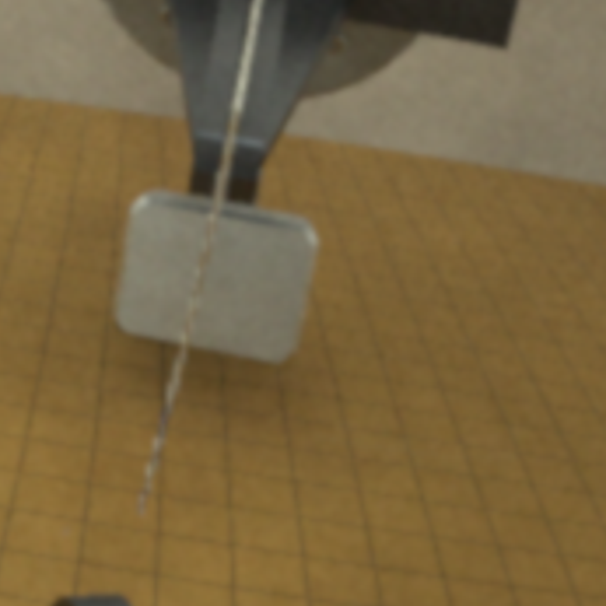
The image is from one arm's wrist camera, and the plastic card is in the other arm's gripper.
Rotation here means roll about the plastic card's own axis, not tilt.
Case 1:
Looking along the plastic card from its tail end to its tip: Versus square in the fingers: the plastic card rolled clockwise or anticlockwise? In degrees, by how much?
Anticlockwise, 3°
